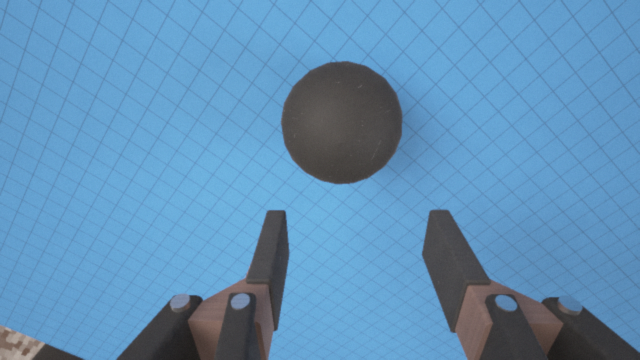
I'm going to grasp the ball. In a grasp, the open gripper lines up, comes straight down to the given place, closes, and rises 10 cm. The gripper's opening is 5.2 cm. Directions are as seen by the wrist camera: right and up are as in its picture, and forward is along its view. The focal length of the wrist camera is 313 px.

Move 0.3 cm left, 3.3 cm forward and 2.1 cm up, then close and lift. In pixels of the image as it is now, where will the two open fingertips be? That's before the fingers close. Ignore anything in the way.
(289, 178) and (396, 177)

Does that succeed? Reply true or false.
false

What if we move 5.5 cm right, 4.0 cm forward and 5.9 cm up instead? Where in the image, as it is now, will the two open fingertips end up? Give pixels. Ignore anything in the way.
(403, 104) and (507, 103)

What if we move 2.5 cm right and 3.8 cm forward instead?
(345, 220) and (450, 220)

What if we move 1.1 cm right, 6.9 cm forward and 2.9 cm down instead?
(318, 261) and (405, 262)

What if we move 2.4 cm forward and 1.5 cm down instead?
(293, 256) and (407, 256)
